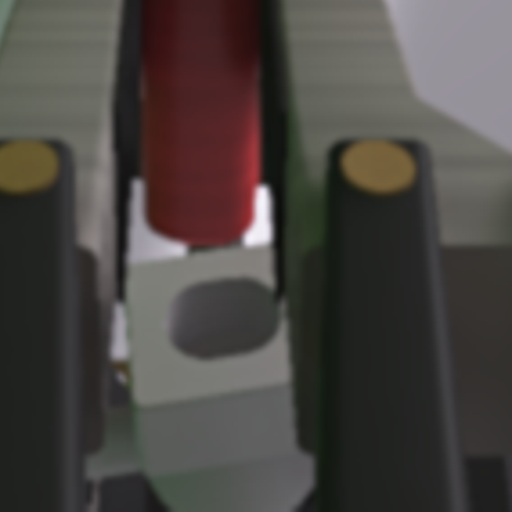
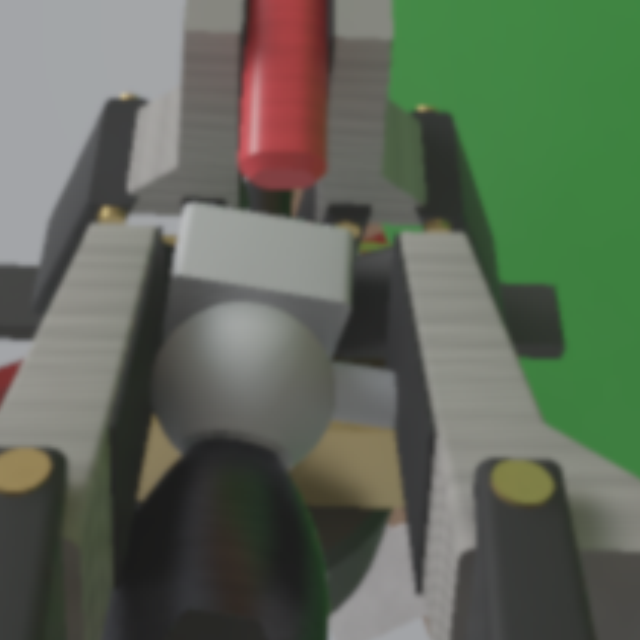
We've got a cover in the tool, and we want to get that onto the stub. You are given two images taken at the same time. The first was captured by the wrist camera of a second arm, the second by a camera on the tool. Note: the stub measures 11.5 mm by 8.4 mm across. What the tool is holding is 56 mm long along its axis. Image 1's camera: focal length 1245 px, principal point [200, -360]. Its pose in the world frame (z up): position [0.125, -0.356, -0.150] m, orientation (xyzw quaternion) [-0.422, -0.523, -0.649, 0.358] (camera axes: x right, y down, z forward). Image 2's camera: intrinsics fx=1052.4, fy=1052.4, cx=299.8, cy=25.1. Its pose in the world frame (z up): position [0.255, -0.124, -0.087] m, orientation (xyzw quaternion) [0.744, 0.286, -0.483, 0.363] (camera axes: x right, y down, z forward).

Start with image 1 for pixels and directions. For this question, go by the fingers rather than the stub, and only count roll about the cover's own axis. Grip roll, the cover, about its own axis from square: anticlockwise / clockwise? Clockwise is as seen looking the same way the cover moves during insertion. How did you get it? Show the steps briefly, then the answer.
Across its leading end, its midline runs from [126, 332] to [319, 301]
Square in the fingers, that would run from [126, 319] to [321, 313]
So it's rolled about 8° clockwise
Final answer: Clockwise

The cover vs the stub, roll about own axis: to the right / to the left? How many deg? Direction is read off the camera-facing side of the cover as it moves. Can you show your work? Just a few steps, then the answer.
Across its leading end, its midline runs from [126, 332] to [319, 301]
Matched to the stub, that would run from [126, 320] to [321, 313]
So it's rolled about 8° to the right
Final answer: Right, 8°

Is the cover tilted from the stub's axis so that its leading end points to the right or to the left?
Left

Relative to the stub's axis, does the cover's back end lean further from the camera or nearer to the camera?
Further

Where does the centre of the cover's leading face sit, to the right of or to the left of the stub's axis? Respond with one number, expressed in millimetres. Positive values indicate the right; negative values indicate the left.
2.5

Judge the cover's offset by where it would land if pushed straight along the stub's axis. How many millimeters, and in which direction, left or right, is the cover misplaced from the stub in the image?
2.5 mm, right
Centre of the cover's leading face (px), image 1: [223, 316]
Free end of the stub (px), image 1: [199, 227]
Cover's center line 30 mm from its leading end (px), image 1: [240, 505]
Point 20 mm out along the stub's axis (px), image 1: [199, 391]
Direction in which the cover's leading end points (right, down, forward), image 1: [-0.07, -0.92, -0.39]
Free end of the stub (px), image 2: [283, 179]
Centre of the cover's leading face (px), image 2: [260, 255]
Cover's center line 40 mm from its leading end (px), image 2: [215, 613]
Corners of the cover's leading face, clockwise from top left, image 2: [186, 200], [356, 229], [328, 306], [172, 280]
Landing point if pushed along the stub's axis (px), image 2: [263, 179]
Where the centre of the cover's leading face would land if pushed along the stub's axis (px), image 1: [224, 229]

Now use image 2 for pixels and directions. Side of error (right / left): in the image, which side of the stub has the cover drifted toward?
Left

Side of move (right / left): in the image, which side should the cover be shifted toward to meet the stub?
Right
